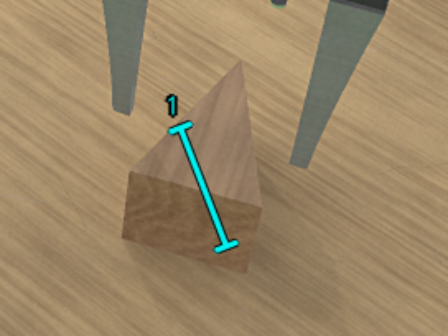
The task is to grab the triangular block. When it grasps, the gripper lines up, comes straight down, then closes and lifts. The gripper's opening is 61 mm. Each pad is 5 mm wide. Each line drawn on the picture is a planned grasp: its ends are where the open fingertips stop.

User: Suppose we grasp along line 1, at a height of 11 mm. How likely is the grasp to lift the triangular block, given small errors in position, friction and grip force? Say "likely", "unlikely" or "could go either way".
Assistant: unlikely
